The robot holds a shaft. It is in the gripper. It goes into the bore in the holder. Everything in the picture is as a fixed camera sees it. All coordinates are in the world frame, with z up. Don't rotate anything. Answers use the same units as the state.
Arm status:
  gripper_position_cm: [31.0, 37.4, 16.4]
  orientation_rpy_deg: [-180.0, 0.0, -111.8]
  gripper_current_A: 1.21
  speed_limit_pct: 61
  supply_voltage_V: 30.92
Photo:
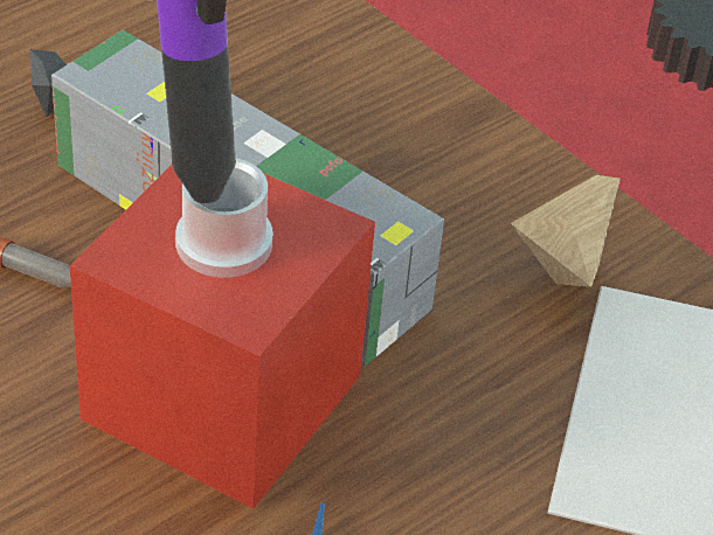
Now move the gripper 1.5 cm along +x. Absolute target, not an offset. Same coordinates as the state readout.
[32.5, 37.4, 16.4]
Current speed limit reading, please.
61%
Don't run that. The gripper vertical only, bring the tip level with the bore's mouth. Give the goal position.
[31.0, 37.4, 16.1]
